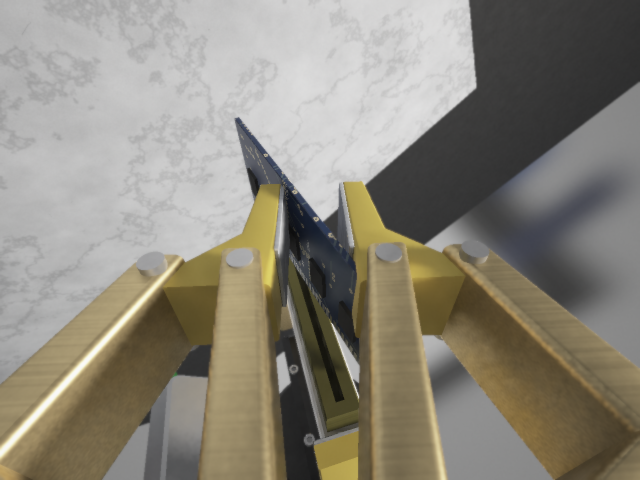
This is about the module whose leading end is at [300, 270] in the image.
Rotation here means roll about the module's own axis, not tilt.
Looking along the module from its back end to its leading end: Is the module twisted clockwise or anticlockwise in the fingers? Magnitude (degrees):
28 degrees anticlockwise
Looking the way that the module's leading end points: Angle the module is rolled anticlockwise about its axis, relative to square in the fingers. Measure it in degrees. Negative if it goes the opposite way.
+28
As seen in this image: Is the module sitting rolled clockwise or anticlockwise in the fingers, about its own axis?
anticlockwise
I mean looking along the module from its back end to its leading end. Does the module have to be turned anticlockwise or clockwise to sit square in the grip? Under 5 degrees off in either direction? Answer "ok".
clockwise
